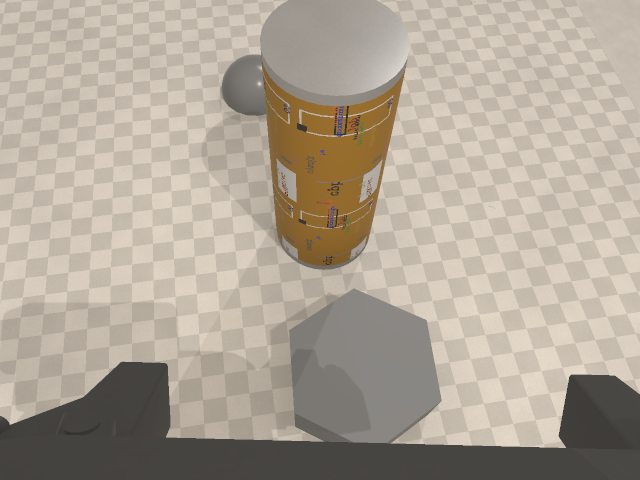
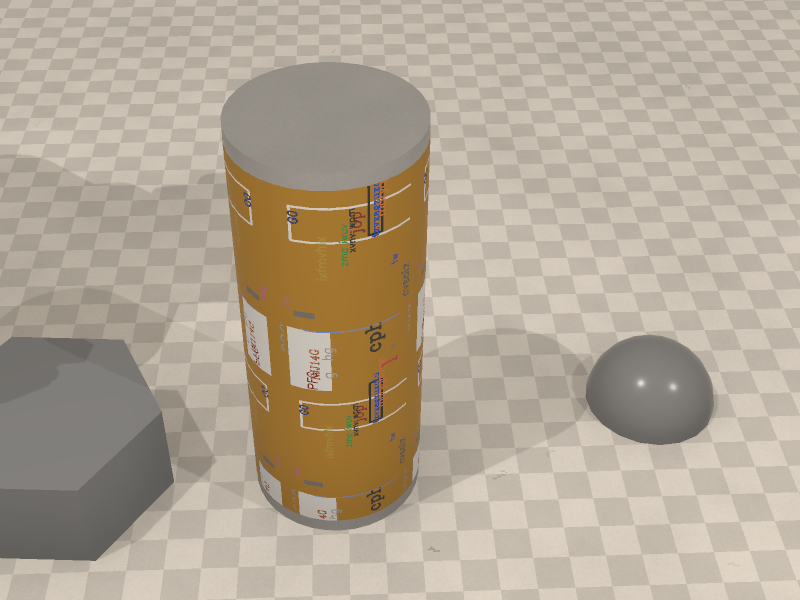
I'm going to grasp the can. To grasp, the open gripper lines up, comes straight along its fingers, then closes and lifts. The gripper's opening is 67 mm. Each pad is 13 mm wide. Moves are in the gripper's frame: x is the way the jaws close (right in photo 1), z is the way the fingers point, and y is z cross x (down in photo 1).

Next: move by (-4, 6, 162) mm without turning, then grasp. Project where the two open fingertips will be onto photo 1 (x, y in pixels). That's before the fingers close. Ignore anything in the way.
(253, 208) and (400, 213)

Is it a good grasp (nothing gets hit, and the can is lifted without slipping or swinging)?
No
